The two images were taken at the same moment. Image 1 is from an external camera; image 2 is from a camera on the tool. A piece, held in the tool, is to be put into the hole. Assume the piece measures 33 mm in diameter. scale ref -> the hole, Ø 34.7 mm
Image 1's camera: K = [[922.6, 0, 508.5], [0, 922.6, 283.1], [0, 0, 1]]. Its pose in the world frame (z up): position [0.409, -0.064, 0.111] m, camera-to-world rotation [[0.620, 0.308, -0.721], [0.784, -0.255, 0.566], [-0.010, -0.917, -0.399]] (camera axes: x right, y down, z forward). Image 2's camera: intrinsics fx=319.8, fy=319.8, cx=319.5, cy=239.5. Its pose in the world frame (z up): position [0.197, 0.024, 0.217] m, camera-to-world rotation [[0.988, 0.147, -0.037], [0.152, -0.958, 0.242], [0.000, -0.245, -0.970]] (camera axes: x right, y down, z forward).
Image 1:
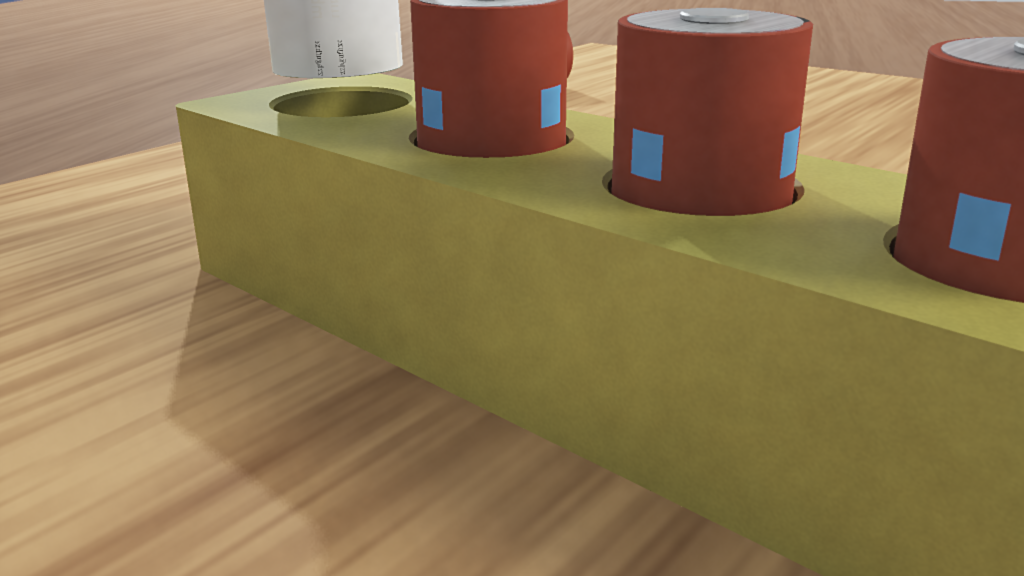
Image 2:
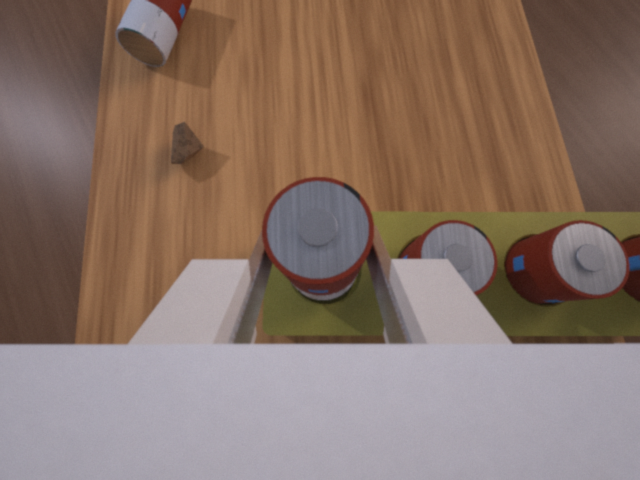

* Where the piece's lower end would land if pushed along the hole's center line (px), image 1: x=340, y=99
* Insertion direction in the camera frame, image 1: [0.01, 0.92, 0.40]
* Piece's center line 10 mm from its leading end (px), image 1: x=334, y=28
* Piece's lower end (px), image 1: x=338, y=68
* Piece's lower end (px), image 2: x=323, y=265
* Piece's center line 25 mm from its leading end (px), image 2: x=321, y=254
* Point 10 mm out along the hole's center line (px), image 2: x=325, y=265
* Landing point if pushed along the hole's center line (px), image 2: x=322, y=267
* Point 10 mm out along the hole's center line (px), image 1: x=338, y=61
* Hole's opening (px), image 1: x=341, y=100
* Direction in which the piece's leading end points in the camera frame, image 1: [0.03, 0.93, 0.37]
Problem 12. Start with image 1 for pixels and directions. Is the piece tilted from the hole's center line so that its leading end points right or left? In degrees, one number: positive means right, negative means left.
1
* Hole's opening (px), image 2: x=324, y=268
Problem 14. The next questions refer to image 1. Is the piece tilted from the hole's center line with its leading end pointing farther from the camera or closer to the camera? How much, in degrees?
2 degrees closer
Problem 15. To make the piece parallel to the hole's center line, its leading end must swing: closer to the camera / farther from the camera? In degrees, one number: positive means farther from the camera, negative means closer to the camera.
2
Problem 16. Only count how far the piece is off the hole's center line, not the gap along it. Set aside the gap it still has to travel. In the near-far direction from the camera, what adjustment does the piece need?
Move it nearer the camera.
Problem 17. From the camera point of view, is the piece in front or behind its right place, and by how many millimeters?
Behind, 1.1 mm
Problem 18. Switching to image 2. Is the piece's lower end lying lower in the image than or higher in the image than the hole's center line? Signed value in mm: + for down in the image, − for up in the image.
-0.5
